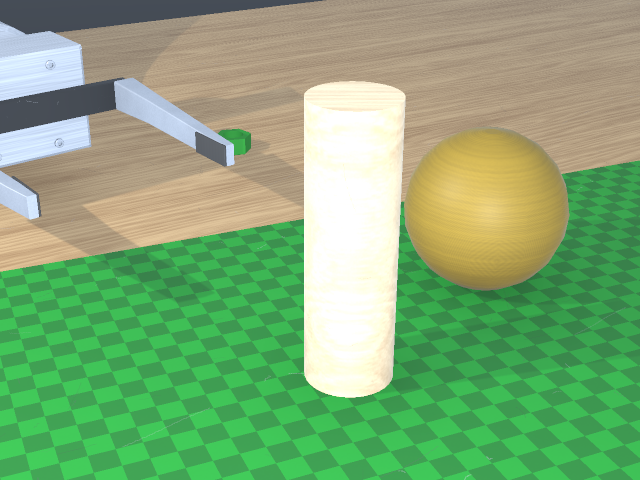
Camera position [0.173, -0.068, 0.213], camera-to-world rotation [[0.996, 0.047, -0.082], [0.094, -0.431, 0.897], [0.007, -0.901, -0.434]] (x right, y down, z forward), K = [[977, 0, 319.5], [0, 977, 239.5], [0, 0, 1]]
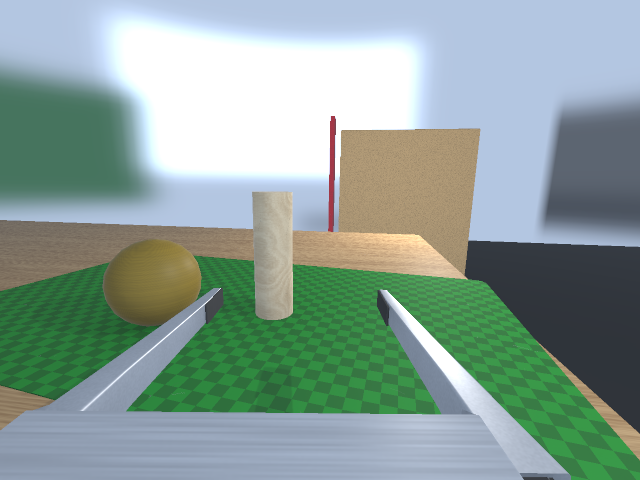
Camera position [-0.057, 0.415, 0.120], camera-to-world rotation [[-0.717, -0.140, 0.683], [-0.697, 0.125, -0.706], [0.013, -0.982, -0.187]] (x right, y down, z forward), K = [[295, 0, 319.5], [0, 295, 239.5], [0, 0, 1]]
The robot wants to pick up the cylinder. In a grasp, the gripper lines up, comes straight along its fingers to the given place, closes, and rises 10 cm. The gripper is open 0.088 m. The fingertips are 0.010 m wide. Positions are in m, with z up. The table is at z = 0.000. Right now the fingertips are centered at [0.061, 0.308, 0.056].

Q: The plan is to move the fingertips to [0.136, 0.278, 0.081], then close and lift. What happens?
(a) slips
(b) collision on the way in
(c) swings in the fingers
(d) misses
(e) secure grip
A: d

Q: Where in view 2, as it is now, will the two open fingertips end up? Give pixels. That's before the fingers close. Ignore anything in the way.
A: [210, 232] and [319, 233]

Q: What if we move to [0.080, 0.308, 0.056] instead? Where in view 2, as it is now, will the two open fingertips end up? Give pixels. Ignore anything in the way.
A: [208, 288] and [351, 289]

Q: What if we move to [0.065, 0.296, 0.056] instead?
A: [238, 289] and [382, 290]

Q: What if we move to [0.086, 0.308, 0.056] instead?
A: [204, 285] and [344, 287]

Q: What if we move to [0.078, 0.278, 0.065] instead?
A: [252, 265] and [382, 267]
